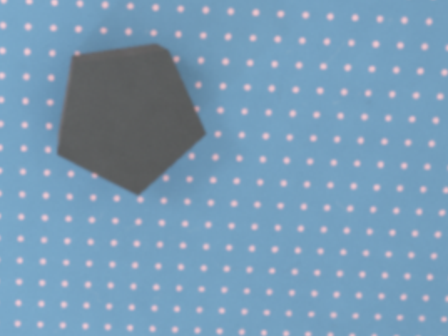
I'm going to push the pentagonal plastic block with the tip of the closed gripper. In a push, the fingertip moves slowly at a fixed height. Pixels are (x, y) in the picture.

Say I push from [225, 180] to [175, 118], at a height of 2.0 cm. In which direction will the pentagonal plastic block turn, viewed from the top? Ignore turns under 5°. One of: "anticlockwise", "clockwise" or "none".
anticlockwise
